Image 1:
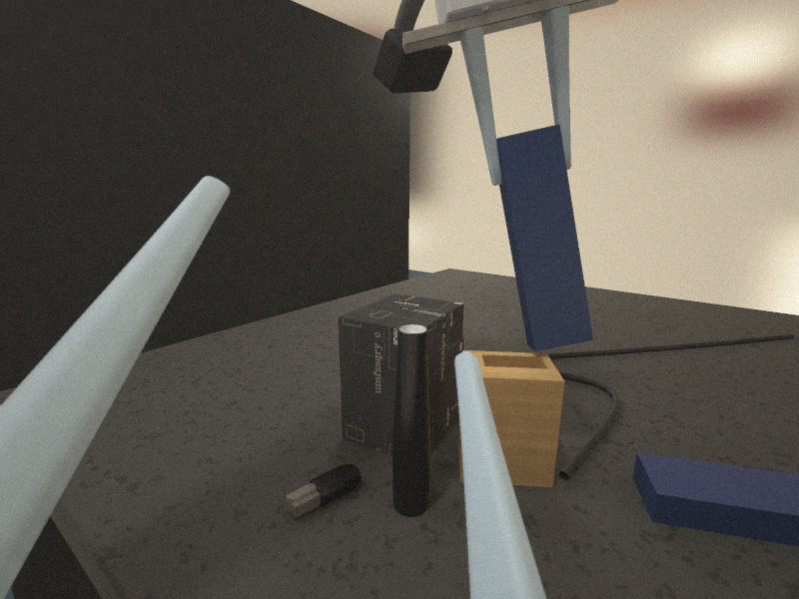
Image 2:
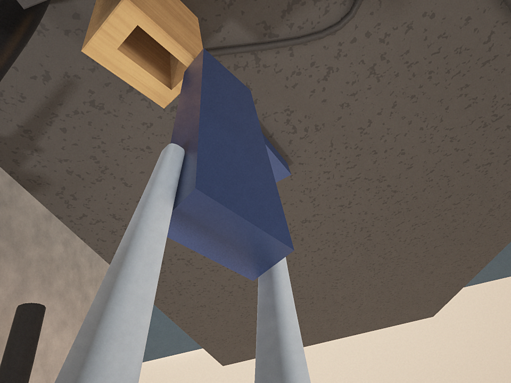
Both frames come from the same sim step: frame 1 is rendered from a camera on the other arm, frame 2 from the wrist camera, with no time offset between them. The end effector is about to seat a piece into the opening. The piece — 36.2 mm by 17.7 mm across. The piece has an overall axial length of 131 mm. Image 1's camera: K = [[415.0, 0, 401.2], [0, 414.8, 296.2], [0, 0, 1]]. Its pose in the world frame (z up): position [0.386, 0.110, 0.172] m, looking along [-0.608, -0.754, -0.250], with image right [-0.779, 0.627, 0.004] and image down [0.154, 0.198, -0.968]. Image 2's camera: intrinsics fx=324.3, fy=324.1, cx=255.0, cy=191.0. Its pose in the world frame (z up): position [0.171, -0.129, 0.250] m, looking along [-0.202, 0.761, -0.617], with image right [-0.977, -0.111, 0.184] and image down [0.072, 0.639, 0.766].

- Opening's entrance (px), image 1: (513, 361)
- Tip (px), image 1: (559, 342)
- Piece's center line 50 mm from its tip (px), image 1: (546, 266)
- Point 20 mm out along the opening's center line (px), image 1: (516, 330)
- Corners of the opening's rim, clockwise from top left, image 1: (481, 354), (540, 356), (548, 368), (484, 366)
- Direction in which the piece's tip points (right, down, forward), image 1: [0.21, 0.97, 0.13]
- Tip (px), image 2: (218, 81)
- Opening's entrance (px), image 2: (156, 60)
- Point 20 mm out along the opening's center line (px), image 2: (155, 79)
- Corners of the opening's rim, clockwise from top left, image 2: (137, 24), (191, 70), (171, 90), (117, 49)
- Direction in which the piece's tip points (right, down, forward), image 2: [-0.11, -0.61, 0.79]
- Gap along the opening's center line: 7 mm
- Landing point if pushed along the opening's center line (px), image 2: (217, 74)
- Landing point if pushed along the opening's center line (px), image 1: (558, 352)
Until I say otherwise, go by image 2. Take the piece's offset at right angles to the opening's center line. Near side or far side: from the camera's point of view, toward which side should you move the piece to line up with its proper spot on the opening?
Near side
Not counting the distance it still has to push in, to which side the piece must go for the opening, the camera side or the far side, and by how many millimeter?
To the camera side, 11 mm.
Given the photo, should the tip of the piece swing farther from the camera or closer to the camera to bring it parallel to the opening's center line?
Closer
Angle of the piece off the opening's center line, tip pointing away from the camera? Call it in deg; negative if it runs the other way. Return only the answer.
13
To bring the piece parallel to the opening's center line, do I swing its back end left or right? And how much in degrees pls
Right, 5°
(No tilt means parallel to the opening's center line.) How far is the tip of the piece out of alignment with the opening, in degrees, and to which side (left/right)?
5 degrees, right
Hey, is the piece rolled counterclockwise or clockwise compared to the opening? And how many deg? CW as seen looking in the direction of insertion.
Counterclockwise, 5°
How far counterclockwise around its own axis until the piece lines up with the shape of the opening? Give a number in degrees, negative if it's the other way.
-5
